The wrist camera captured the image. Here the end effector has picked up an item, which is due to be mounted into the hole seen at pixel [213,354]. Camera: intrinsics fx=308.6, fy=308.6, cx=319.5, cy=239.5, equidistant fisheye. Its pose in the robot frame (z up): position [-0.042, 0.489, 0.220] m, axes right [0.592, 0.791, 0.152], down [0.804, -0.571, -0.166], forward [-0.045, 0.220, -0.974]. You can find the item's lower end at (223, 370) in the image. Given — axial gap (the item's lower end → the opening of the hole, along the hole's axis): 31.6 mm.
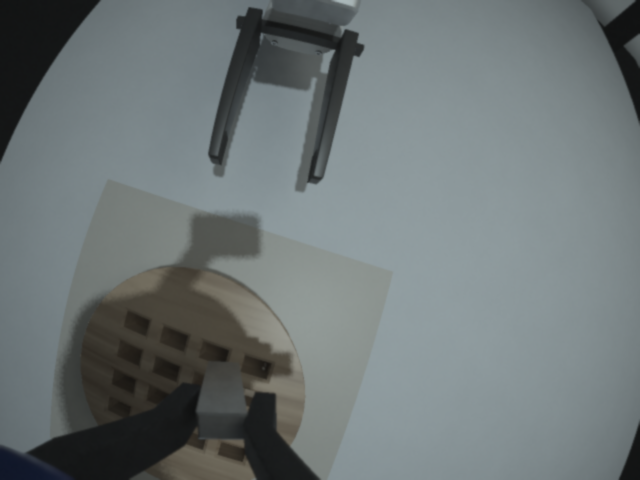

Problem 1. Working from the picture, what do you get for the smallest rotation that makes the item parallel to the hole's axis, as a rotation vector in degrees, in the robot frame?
[5, -6, 0]
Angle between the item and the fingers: 19°
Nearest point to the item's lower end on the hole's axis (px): (202, 366)

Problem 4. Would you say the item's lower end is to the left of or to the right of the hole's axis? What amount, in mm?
Right, 11.5 mm
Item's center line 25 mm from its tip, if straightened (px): (215, 384)
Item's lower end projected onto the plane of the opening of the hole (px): (231, 358)

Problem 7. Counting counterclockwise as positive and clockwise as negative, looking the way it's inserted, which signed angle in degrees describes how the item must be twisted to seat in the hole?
-15°

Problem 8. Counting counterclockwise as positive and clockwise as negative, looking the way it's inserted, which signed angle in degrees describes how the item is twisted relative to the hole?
15°

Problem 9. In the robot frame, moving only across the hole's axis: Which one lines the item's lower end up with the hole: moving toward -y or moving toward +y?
-y

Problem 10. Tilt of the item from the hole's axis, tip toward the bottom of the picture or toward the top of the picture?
Up

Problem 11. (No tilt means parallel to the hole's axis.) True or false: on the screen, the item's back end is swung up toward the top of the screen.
False
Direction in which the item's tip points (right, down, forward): [-0.29, 0.13, 0.95]

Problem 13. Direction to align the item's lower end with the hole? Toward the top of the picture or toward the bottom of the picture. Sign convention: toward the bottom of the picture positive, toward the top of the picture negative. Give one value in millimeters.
-1.7

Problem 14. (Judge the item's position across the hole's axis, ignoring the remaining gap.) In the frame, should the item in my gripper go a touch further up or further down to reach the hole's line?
up
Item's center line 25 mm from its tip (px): (223, 386)
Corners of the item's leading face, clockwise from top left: (209, 362), (237, 363), (237, 378), (210, 377)
